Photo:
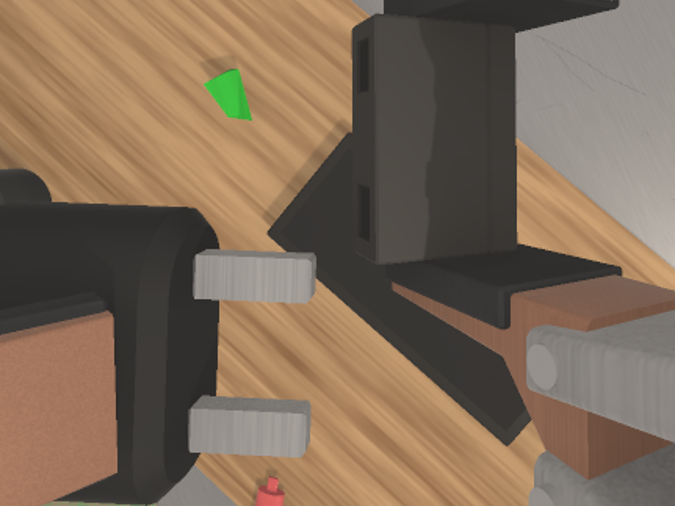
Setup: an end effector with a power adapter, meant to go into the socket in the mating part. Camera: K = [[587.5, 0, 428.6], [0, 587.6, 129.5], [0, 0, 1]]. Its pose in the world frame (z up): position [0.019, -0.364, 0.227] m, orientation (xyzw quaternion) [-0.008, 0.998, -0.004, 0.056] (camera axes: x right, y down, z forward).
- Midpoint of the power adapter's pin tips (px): [310, 353]
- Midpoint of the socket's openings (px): [363, 138]
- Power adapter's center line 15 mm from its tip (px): [208, 348]
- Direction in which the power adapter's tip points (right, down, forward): [1.00, 0.04, -0.02]
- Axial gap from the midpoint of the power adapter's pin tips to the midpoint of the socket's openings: 8 mm
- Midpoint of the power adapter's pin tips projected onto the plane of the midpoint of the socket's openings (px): [362, 345]
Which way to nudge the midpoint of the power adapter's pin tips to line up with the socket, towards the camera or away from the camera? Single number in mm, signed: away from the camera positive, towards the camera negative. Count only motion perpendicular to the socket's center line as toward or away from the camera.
-6
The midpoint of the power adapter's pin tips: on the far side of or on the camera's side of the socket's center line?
Far side
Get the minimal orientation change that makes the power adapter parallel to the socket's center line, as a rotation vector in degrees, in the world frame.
[-1, -26, 2]
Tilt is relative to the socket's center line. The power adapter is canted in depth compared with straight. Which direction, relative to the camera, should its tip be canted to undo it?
Away from the camera
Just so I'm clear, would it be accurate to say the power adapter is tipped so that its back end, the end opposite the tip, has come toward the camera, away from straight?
No
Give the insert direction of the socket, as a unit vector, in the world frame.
[-0.86, -0.02, -0.51]
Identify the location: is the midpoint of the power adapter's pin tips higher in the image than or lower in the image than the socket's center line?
Lower
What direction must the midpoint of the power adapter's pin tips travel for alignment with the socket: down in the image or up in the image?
Up
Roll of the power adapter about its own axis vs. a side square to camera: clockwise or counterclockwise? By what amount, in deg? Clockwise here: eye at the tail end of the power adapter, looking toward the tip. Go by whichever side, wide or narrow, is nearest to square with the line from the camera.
22° clockwise
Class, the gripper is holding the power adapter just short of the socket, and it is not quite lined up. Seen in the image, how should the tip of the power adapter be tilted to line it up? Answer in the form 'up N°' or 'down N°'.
up 7°
